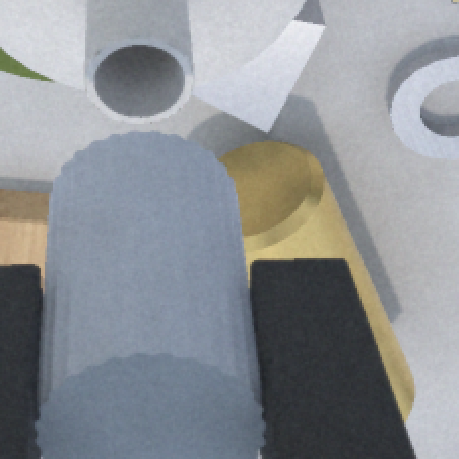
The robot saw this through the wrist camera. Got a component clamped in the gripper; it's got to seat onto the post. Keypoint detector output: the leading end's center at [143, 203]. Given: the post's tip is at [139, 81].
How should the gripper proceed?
It's lined up and straight, so push it straight on.
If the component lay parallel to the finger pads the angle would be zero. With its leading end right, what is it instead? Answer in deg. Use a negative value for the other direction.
0.0
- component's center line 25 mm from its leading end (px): [150, 425]
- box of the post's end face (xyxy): [84, 36, 194, 124]
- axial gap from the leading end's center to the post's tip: 19.3 mm
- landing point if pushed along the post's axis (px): [139, 81]
